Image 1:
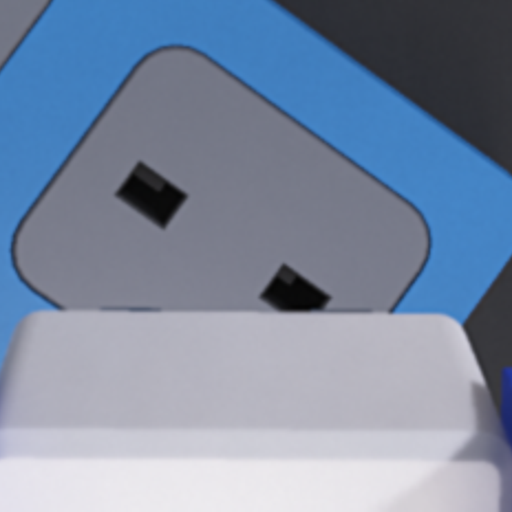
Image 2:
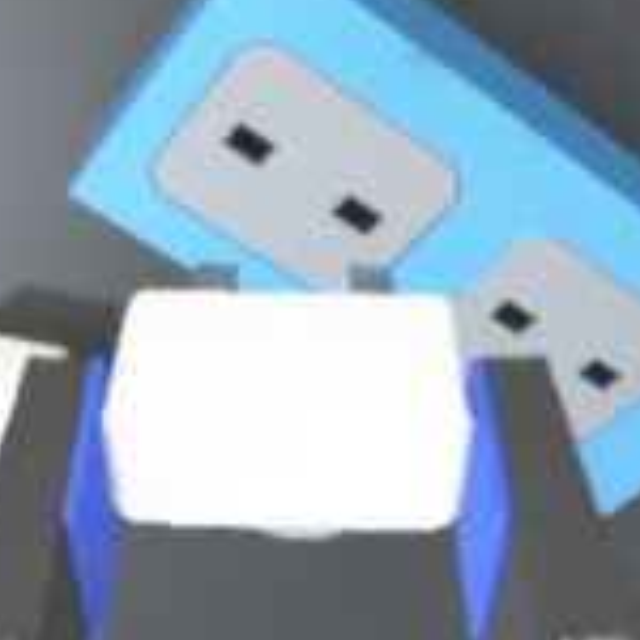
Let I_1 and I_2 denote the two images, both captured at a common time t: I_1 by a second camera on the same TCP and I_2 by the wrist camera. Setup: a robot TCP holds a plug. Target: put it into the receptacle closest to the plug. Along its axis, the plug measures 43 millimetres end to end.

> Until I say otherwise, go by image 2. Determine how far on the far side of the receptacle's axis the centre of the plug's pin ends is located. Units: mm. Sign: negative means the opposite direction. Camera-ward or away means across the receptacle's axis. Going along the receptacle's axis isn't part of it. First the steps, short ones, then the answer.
Image 2: tip at (293, 274), receptacle at (304, 180)
Image 1: tip at (236, 325), receptacle at (223, 246)
Let g be the gap along the axis, d the offset away from image 2's camera, and s the offset to the right in image 2
s ≈ 0.5 mm
In image 2 it looks 13.6 mm out along the axis: 0.54 g + 0.84 d = 13.6
In image 1 it looks 8.1 mm out along the axis: 0.28 g - 0.89 d - 0.36 s = 8.1
Solving: g = 26.6 mm, d = -0.9 mm
Answer: -0.9
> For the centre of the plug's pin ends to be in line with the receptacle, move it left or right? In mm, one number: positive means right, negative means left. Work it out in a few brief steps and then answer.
Tip at (293, 274), receptacle at (304, 180)
Gap along the axis ≈ 26.5 mm
Pushed straight in, it lands at (308, 176)
Its miss has a component of 3.2 px right
Scale that way ≈ 6.1 px/mm
Offset = 3.2 / 6.1 = 0.5 mm
Answer: -0.5
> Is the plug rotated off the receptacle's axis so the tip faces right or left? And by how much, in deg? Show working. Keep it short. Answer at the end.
Tip at (293, 274)
30 mm back along its center line: (288, 406)
If it were straight, that would be at (272, 419)
The difference has a component of 13.8 px right
At about 8.09 px/mm, that's 13.8 / 8.09 = 1.7 mm
Its back end leans asin(1.7 / 30) = 3° that way, so its tip points left
Answer: left, 3°
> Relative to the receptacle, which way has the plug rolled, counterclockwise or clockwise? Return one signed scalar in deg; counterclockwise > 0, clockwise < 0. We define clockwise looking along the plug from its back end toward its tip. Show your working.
Across its tip, its midline runs from (196, 272) to (391, 275)
Matched to the receptacle, that would run from (212, 224) to (370, 322)
So it's rolled about 36° counterclockwise
Answer: 36
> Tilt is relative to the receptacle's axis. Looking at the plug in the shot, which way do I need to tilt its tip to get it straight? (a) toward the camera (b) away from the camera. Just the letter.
a
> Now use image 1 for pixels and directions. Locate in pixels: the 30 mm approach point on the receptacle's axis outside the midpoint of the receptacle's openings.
(245, 327)
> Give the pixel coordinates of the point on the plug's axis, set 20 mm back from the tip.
(238, 415)
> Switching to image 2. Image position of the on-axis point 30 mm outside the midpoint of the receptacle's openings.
(287, 293)
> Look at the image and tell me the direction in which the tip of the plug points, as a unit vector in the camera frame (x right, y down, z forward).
[0.03, -0.48, 0.88]
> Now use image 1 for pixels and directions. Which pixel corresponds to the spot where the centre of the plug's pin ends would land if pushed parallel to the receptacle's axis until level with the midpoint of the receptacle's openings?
(218, 253)
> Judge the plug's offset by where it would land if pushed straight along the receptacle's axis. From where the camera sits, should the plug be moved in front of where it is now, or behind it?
in front
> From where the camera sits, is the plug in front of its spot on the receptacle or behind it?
behind
